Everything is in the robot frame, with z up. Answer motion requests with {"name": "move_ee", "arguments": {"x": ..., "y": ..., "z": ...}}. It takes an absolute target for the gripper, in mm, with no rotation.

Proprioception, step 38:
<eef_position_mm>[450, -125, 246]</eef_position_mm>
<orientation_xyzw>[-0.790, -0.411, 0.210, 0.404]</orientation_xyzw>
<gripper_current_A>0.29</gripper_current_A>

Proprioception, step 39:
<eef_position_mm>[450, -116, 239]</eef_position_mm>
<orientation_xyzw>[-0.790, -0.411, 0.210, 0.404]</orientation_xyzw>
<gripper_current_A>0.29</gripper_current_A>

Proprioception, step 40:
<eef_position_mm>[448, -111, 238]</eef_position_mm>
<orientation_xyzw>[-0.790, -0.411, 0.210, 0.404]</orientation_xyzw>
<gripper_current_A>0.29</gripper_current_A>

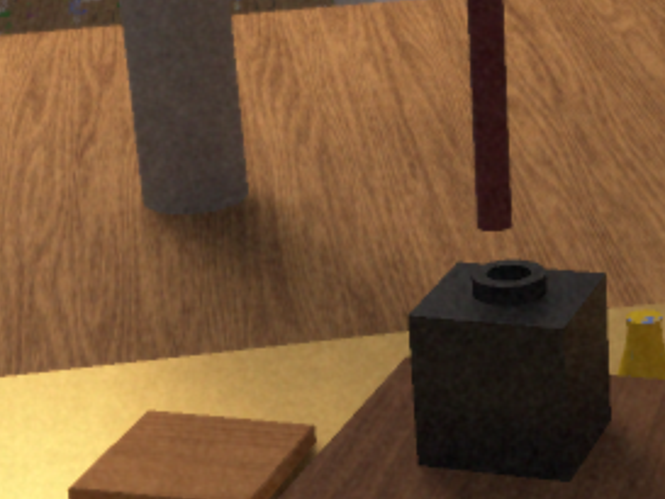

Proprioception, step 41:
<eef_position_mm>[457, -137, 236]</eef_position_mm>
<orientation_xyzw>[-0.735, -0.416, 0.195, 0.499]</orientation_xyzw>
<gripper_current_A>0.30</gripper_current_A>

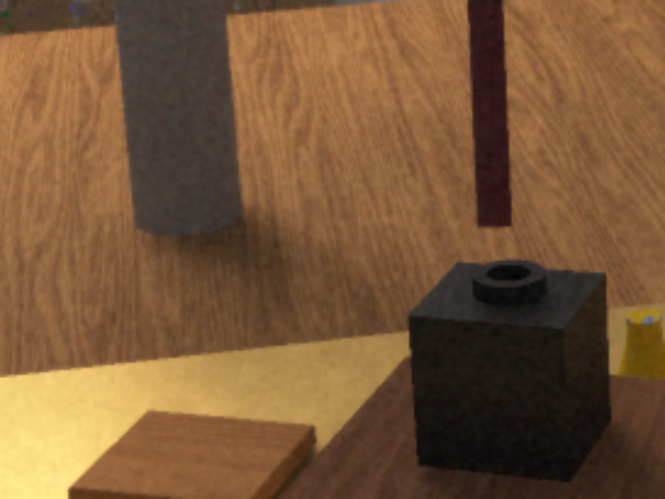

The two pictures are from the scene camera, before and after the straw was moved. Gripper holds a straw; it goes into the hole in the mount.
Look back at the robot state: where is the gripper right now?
[457, -137, 236]
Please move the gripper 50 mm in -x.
{"name": "move_ee", "arguments": {"x": 407, "y": -137, "z": 236}}
